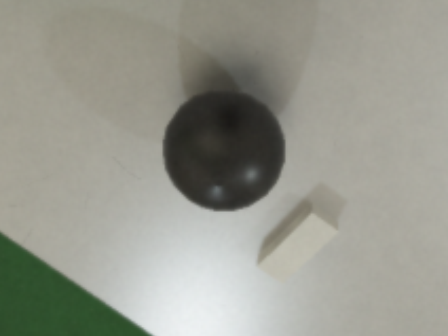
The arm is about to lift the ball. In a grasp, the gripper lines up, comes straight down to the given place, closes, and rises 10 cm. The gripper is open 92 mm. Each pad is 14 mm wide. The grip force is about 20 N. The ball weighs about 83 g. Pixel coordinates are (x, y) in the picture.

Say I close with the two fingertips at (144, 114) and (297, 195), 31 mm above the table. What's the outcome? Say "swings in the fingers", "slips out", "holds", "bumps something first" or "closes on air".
holds
